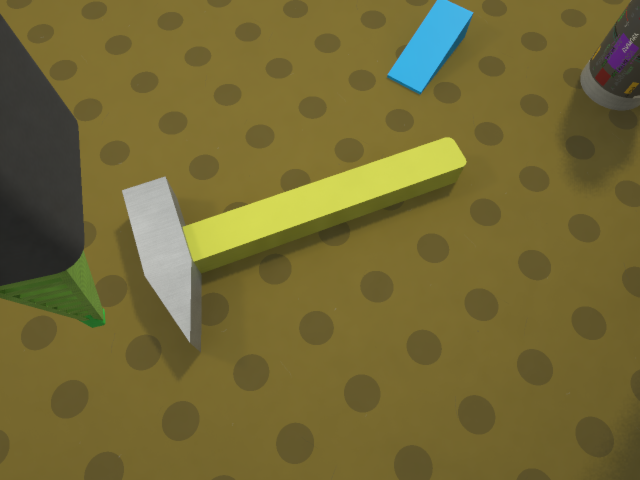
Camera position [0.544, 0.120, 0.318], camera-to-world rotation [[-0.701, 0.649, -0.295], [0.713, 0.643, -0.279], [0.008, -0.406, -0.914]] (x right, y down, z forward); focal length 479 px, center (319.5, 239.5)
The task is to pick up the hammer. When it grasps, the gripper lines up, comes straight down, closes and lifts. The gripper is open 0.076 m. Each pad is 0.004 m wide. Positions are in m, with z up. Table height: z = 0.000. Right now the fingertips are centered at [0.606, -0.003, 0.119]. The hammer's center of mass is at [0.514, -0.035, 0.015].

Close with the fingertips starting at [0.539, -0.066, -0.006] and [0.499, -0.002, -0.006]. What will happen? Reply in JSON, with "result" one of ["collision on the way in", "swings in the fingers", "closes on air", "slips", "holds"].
{"result": "collision on the way in"}
